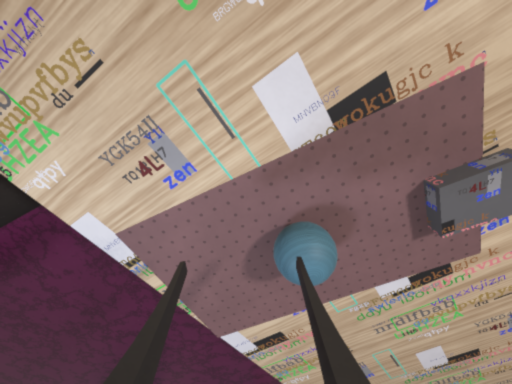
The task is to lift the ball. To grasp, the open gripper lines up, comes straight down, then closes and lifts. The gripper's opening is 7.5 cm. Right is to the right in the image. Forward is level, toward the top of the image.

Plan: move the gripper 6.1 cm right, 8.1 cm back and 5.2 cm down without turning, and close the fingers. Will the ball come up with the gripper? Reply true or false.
false

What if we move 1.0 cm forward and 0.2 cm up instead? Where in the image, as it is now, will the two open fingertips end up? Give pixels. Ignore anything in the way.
[183, 257] and [298, 252]

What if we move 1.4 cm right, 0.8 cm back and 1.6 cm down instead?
[211, 258] and [308, 254]
